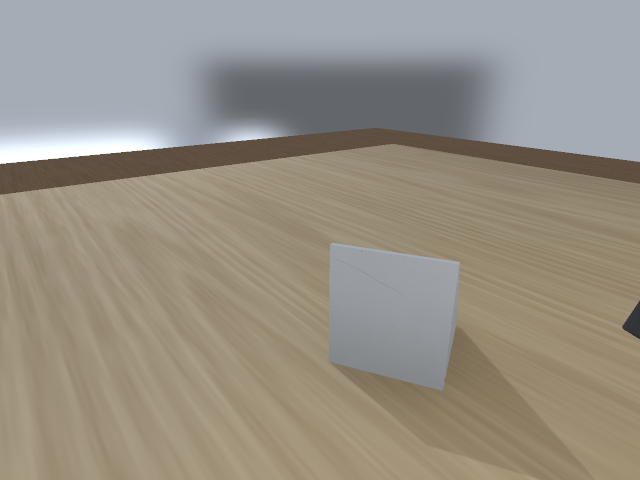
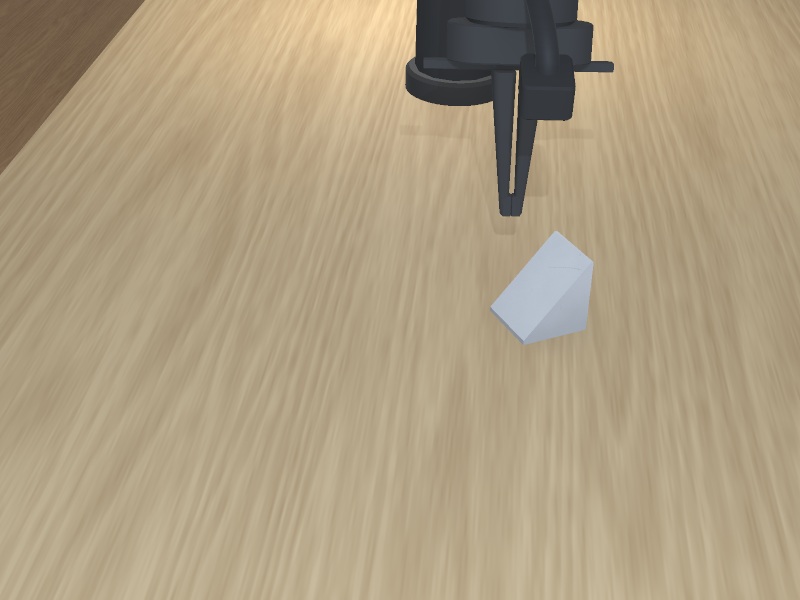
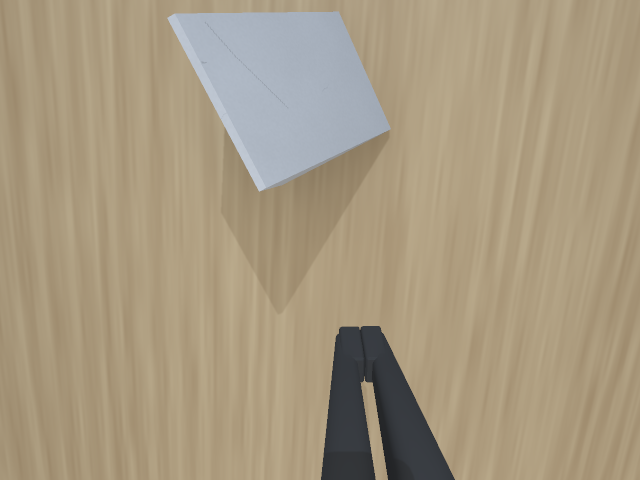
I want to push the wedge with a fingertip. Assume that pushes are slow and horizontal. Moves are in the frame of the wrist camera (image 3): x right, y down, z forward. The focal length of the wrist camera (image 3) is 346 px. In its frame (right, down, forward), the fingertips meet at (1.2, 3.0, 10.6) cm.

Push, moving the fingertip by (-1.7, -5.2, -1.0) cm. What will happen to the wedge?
It slides along with almost no turn.

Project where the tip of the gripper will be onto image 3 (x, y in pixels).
(302, 159)

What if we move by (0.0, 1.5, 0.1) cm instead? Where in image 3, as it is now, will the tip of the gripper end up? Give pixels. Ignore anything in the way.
(360, 383)

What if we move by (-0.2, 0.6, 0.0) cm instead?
(353, 355)

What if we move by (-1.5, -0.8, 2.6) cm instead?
(311, 297)

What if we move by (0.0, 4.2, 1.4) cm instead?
(354, 448)

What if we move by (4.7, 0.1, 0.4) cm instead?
(505, 335)
